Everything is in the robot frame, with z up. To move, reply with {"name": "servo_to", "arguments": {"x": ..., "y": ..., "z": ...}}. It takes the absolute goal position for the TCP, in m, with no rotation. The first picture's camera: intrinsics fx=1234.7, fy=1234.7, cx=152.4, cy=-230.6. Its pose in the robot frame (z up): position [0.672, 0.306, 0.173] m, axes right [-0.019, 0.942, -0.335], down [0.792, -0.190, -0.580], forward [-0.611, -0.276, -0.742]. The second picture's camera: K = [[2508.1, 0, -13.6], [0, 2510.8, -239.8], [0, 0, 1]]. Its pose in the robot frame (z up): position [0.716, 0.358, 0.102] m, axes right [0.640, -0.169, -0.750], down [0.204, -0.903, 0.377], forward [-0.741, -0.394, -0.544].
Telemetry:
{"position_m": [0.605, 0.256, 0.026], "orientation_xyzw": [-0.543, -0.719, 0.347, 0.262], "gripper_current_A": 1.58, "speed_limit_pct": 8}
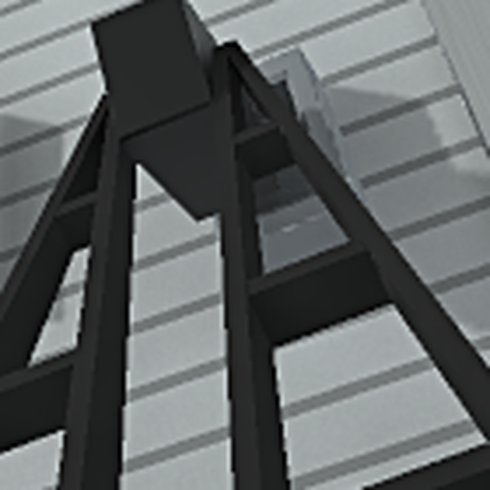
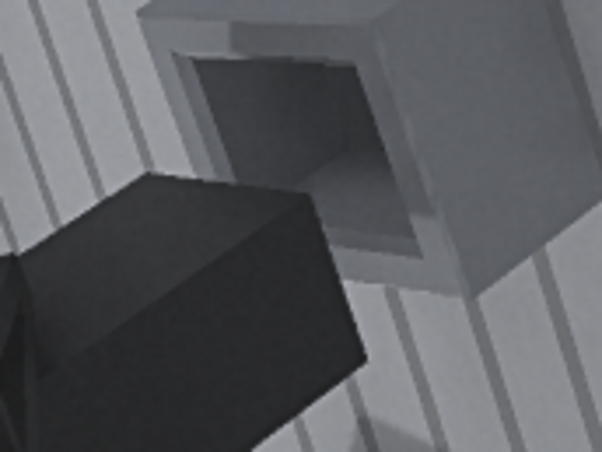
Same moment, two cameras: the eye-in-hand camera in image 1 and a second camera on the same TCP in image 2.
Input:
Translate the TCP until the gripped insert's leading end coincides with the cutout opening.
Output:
{"name": "servo_to", "arguments": {"x": 0.602, "y": 0.260, "z": 0.019}}

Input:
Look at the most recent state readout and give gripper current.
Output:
1.58 A
